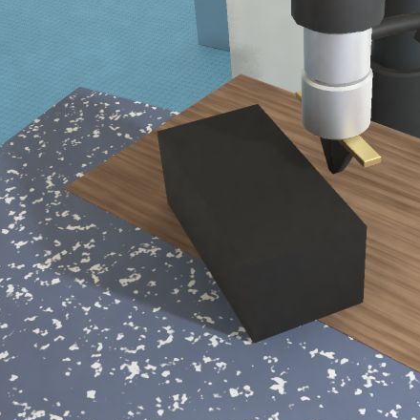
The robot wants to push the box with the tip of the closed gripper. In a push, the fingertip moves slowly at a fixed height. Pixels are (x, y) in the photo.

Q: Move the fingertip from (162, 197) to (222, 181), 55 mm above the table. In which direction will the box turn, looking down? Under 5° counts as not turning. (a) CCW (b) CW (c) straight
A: b
